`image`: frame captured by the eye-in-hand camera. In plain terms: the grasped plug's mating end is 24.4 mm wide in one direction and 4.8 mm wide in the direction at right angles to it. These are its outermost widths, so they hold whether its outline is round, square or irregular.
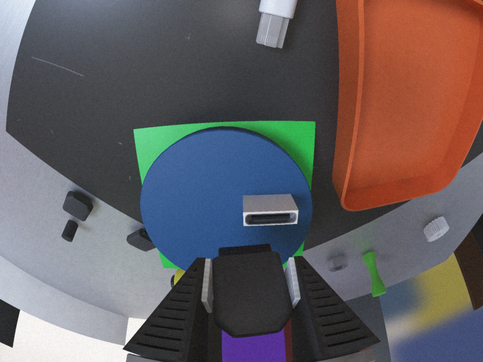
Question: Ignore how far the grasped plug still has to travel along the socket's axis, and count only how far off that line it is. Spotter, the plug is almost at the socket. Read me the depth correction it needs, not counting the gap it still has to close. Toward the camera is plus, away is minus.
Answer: +6.8 mm
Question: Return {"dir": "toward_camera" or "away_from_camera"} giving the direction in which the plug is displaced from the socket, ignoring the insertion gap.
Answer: {"dir": "away_from_camera"}
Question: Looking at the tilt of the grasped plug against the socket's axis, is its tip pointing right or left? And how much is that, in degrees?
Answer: 4° left
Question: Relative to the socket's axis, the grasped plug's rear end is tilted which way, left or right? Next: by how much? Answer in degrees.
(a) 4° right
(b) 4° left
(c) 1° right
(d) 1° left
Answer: a
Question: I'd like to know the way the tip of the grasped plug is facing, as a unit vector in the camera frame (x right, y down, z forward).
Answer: [-0.11, -0.61, 0.79]
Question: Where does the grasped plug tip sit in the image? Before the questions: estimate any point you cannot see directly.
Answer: [244, 248]
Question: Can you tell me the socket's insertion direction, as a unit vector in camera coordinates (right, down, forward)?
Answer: [0.00, -0.36, 0.93]
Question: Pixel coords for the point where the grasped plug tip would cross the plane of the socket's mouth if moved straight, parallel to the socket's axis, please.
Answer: [244, 233]
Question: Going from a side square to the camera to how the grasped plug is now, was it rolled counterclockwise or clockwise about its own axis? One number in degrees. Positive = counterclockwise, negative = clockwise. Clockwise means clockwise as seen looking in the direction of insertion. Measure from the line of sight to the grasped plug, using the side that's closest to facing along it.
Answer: -6
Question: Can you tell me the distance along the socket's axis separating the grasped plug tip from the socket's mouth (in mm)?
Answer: 12.2
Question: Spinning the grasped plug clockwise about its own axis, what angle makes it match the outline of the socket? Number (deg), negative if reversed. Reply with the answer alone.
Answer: -1
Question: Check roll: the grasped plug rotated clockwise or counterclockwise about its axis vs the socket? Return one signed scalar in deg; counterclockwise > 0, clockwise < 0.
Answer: -1
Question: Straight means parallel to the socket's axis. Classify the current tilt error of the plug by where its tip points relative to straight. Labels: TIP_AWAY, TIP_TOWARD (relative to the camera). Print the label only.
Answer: TIP_TOWARD
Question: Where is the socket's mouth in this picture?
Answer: [271, 218]
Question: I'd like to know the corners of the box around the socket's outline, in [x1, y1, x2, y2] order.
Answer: [246, 213, 295, 223]
